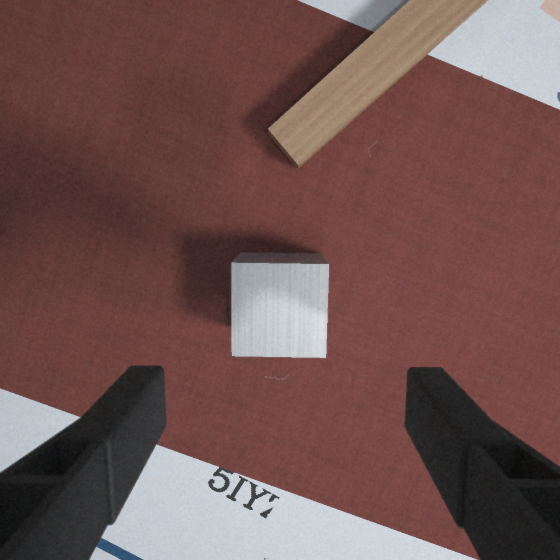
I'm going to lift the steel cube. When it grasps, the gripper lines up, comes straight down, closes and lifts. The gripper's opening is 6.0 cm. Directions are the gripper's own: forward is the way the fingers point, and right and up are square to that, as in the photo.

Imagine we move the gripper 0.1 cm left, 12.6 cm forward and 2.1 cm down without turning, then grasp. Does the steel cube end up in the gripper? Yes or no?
Yes
